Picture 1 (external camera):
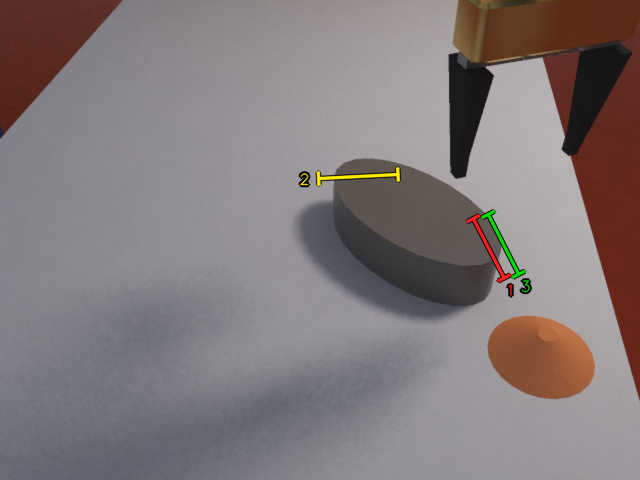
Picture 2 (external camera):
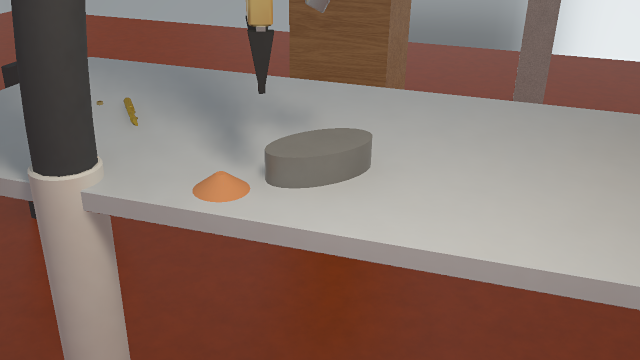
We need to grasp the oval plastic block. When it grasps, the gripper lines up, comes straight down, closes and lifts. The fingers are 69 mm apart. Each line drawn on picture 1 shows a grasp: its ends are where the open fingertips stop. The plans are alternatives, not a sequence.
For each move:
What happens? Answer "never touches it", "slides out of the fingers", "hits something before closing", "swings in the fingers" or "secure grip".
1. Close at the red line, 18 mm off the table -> slides out of the fingers
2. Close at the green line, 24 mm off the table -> never touches it
